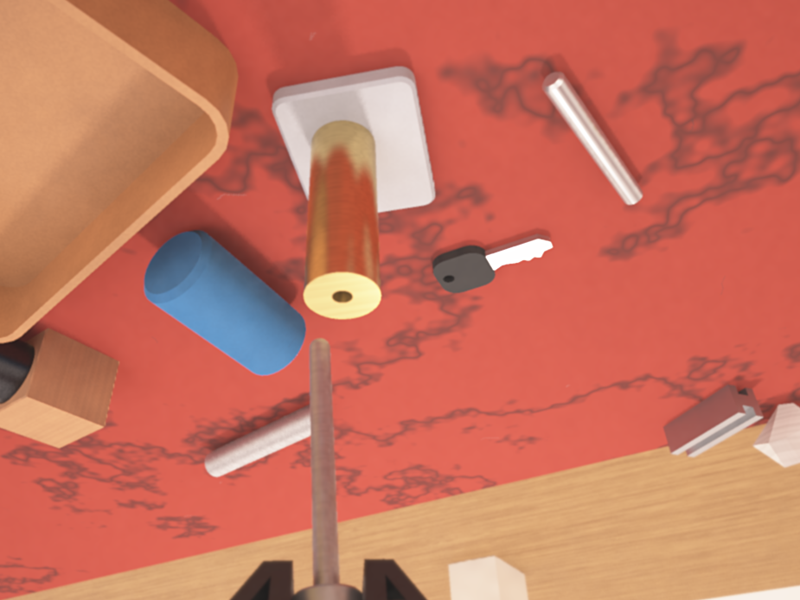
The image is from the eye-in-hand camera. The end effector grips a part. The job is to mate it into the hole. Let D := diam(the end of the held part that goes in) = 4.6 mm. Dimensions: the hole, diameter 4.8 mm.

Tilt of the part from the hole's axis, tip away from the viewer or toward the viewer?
away

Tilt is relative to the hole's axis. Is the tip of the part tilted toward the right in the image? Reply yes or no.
no

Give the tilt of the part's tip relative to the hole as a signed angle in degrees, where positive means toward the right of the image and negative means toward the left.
-3°

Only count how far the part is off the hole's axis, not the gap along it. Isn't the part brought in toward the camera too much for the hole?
No

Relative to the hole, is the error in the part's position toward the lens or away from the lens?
Away from the lens

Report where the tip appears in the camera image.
x=319, y=340

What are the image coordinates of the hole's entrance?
x=342, y=296

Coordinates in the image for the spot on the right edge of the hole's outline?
x=353, y=297

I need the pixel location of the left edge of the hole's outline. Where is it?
x=331, y=296

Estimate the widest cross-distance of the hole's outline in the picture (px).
21

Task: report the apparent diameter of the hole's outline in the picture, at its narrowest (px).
13

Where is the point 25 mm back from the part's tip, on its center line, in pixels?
x=322, y=444

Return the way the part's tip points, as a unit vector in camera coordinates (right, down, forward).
[-0.09, -0.78, 0.62]

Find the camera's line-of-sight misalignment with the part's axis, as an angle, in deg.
53

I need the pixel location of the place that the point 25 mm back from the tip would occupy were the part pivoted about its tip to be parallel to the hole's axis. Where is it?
x=316, y=447

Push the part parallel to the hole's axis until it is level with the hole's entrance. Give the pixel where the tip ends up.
x=320, y=304
